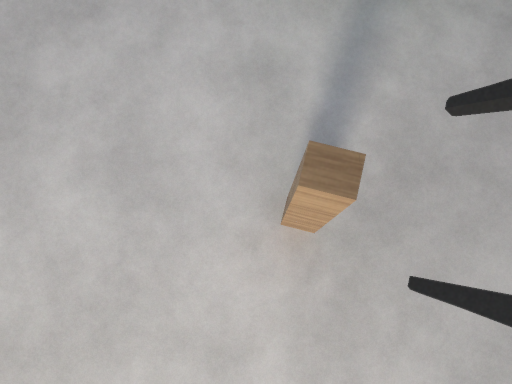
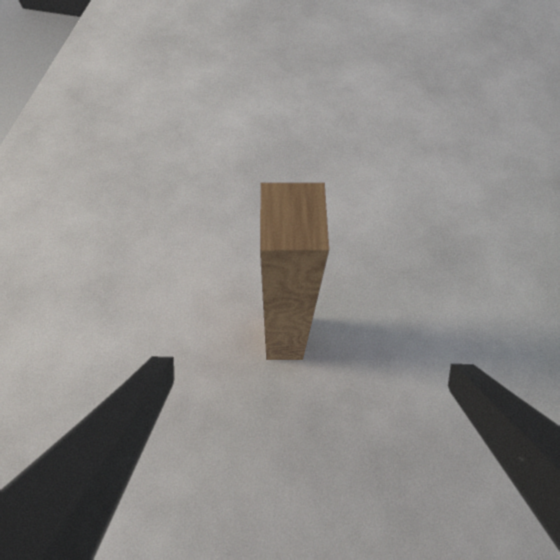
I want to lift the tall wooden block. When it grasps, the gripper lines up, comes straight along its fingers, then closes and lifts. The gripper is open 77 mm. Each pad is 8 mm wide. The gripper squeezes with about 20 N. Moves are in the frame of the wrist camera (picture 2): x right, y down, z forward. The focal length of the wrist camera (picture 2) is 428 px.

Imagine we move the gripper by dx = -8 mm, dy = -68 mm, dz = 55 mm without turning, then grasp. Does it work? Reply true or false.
true
